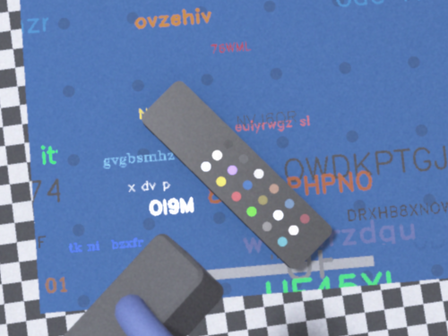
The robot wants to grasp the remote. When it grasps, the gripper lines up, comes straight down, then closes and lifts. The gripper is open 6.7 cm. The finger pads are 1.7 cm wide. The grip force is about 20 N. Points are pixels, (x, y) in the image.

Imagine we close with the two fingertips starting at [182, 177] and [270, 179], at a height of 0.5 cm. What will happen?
A finger hits the remote on the way in.
